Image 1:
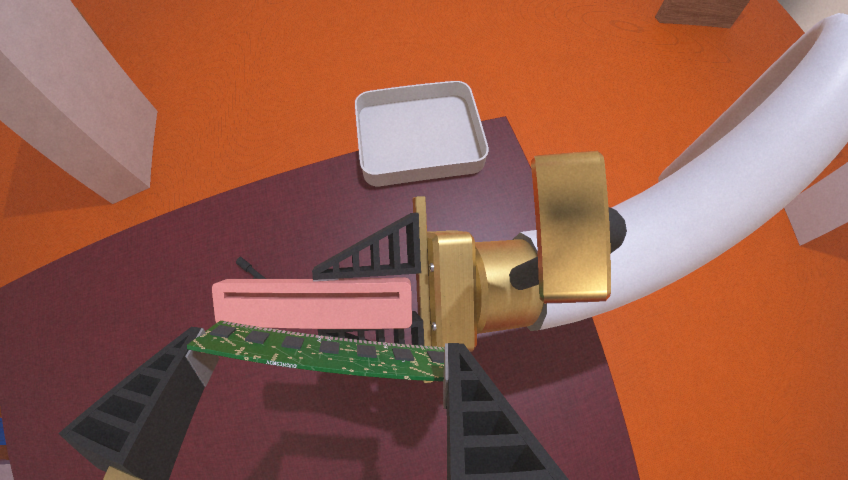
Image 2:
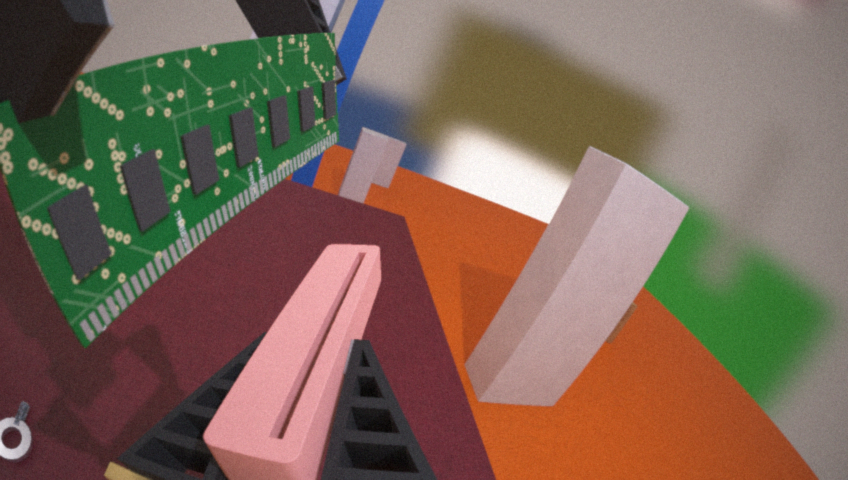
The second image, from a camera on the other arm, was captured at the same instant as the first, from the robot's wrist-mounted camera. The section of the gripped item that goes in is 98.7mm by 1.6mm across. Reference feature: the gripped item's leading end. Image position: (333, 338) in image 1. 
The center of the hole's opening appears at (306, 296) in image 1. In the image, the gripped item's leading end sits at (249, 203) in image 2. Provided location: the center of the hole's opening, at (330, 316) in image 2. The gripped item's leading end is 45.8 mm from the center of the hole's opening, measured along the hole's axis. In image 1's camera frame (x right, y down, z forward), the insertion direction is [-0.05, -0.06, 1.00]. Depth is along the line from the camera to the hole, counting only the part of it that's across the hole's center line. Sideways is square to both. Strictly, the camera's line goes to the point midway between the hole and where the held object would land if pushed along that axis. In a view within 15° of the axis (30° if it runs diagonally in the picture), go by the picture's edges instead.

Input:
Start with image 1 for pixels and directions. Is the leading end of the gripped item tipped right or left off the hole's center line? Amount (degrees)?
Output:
8 degrees left

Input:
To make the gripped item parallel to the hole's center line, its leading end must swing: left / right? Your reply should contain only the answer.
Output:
Right

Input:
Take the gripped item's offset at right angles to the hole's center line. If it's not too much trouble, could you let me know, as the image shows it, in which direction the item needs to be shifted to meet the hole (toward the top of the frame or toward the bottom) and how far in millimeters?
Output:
Toward the top of the frame, 8.0 mm

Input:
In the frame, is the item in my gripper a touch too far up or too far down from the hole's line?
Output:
down

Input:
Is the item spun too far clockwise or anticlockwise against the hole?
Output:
clockwise

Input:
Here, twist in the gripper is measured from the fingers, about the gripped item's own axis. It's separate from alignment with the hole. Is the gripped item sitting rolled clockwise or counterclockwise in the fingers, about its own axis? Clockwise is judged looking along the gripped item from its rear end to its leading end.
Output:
Clockwise

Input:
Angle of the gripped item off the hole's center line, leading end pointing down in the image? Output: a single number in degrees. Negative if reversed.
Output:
2

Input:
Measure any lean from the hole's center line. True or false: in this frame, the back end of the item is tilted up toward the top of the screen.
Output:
True

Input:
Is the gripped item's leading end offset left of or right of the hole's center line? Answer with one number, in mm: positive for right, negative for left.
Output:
23.4
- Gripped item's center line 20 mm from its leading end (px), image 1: (330, 354)
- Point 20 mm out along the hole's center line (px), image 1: (295, 304)
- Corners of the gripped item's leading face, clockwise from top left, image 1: (226, 321), (442, 346), (441, 350), (226, 324)
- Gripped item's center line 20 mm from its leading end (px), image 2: (235, 118)
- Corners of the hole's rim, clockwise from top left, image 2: (358, 252), (365, 253), (283, 436), (269, 433)
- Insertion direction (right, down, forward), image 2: [0.00, 0.92, 0.39]
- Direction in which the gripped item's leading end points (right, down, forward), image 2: [-0.02, 0.86, 0.52]
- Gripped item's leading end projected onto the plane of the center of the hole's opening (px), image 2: (281, 359)
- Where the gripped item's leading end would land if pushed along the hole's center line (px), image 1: (349, 311)
